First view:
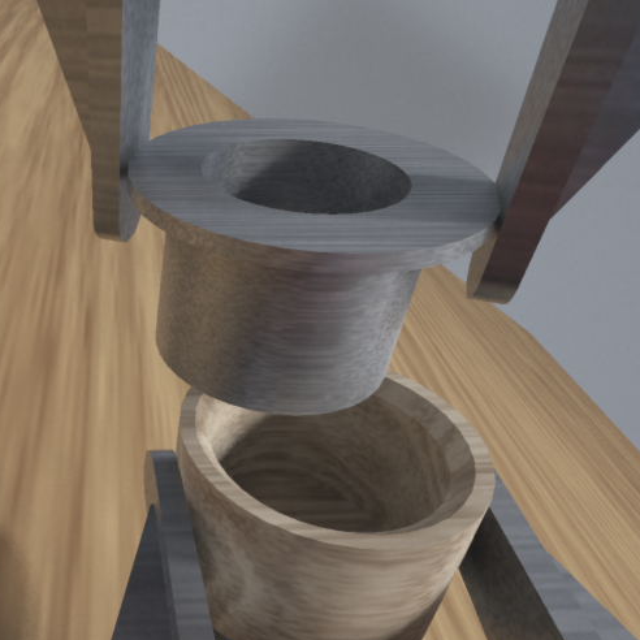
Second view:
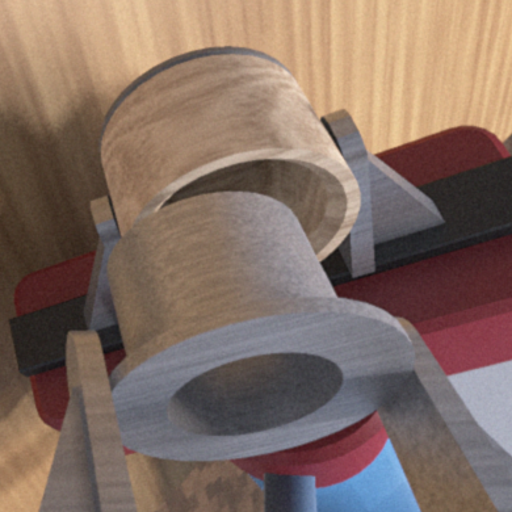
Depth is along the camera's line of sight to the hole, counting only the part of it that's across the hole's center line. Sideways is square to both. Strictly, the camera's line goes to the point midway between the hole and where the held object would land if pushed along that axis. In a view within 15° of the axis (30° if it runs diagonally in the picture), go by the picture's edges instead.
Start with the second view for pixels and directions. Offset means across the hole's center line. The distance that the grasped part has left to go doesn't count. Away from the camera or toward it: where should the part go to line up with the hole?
Away from it
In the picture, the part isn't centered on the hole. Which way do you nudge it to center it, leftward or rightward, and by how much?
Rightward, 6.5 mm
